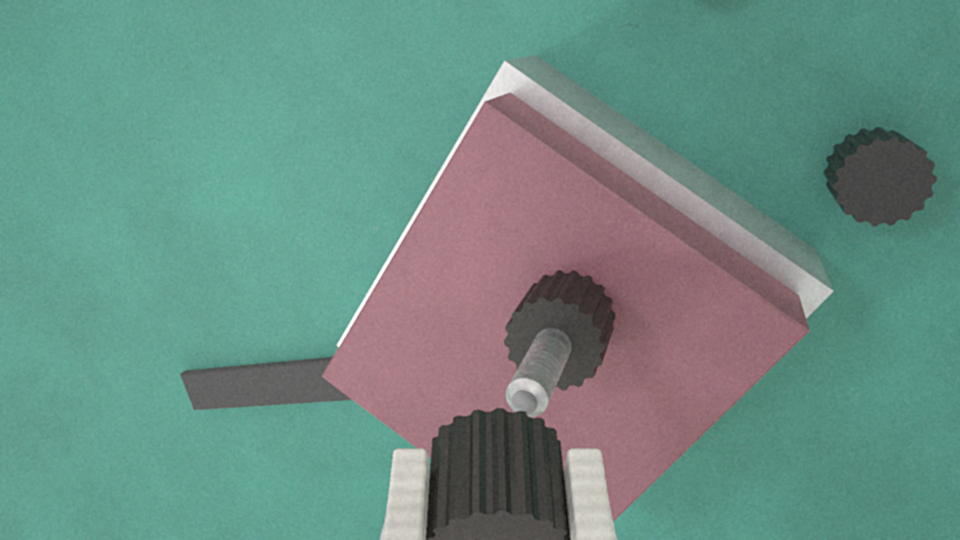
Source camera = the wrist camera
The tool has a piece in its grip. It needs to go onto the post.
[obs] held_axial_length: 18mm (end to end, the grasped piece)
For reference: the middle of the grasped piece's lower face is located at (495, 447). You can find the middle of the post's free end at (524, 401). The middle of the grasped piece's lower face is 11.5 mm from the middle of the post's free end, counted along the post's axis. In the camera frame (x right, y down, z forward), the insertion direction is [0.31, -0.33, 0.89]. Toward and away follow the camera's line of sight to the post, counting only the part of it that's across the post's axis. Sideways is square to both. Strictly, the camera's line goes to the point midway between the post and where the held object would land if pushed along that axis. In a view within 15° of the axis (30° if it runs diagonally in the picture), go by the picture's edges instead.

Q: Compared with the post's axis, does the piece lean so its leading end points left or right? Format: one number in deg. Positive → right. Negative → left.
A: -24

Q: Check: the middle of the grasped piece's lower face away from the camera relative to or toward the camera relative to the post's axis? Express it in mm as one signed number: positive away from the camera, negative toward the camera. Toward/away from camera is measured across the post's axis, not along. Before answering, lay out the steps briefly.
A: Leading end at (495, 447), post at (524, 401)
Gap along the axis ≈ 11.5 mm
Pushed straight on, it lands at (513, 412)
Its miss has a component of 14.2 px away from the camera
Scale that way ≈ 4.55 px/mm
Offset = 14.2 / 4.55 = 3.1 mm
Answer: +3.1

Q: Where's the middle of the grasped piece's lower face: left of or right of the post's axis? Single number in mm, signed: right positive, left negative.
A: -0.9

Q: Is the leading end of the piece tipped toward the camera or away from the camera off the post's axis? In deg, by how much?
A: Toward, 15 degrees

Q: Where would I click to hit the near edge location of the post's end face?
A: (529, 391)

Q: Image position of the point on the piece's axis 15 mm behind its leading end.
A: (497, 531)

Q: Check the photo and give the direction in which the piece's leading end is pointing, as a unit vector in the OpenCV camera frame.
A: [0.00, -0.67, 0.75]

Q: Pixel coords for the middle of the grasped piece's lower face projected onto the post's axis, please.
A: (507, 436)

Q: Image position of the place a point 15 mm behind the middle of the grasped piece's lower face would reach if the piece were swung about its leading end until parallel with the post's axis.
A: (466, 503)
